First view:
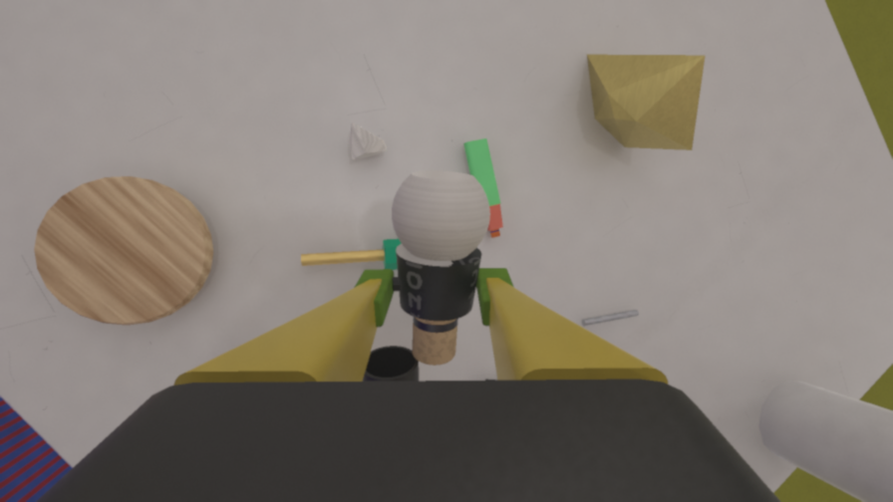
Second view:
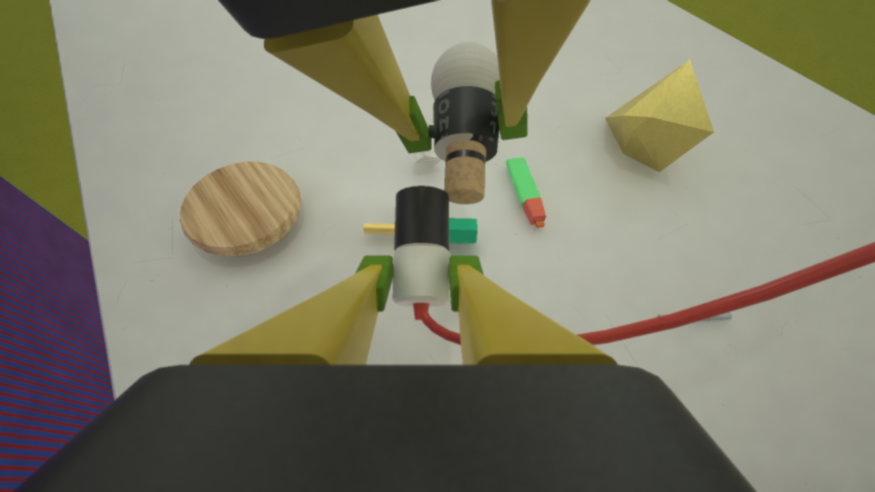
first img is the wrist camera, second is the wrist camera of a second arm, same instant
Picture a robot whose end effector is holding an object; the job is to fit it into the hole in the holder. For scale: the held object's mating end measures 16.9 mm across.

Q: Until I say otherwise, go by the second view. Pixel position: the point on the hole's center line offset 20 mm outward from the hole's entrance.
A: (422,153)
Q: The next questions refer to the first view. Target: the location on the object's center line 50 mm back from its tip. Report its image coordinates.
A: (440,228)
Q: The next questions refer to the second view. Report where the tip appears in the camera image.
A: (464,197)
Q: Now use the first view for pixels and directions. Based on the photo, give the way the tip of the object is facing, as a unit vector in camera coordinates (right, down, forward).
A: [-0.05, 0.95, 0.32]
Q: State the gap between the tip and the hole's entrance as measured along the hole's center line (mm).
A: 1 mm
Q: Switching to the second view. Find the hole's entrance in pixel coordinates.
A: (422,197)
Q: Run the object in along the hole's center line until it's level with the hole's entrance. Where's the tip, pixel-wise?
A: (464,198)
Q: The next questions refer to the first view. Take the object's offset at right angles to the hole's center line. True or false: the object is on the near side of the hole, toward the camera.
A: False
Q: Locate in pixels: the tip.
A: (433,352)
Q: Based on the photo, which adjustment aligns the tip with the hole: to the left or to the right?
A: Left
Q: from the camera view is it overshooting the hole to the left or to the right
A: to the right
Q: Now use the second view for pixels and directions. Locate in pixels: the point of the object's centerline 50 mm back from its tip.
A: (467,93)
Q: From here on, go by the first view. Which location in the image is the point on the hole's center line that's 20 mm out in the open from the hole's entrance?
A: (387,313)
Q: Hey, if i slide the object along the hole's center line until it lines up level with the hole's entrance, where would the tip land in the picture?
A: (433,354)
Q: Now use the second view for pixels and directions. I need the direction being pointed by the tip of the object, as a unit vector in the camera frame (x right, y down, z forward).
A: [-0.05, 0.96, -0.27]
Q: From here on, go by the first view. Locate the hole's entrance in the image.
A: (389,361)
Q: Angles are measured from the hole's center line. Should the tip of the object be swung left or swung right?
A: It should be swung right.
